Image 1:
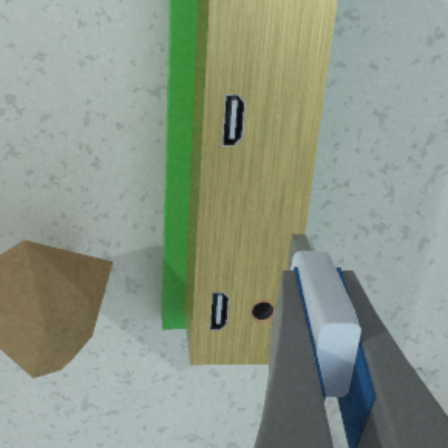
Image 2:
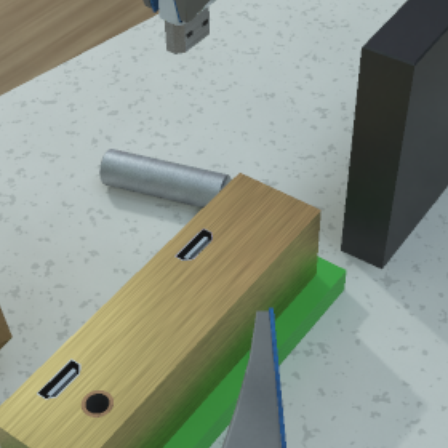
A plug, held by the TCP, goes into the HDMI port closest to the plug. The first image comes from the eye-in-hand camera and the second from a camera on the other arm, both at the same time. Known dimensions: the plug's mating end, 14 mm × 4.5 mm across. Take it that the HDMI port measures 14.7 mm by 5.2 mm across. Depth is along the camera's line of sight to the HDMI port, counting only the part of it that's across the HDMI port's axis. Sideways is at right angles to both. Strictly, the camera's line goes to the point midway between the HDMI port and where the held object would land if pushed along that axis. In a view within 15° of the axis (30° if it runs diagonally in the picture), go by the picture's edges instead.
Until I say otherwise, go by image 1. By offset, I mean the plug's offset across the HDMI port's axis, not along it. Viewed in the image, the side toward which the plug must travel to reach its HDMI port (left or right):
Left

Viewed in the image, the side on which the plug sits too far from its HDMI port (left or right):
Right

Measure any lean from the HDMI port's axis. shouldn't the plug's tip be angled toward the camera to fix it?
yes

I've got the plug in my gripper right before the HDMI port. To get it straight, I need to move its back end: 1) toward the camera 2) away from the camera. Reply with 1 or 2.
2

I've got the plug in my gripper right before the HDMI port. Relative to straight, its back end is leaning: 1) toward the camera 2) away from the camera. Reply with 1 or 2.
1

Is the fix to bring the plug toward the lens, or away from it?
Toward the lens, 2 mm.
